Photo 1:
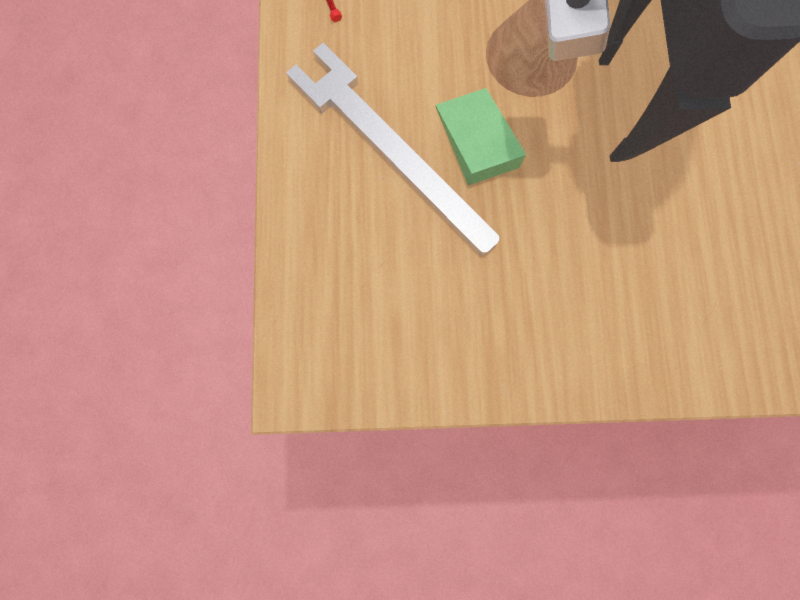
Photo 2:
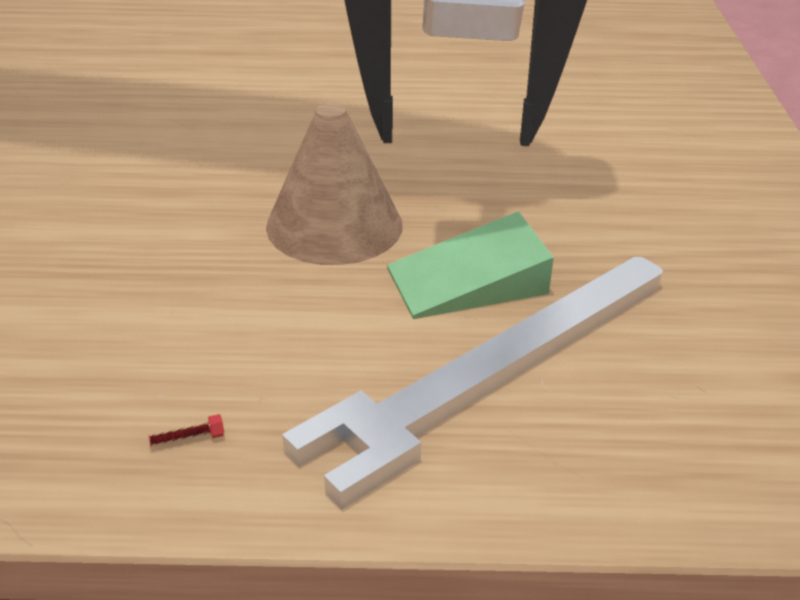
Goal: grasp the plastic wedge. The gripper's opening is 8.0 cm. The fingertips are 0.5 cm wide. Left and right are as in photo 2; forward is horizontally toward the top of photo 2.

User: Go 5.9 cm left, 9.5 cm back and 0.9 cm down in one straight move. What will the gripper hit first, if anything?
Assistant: The cone
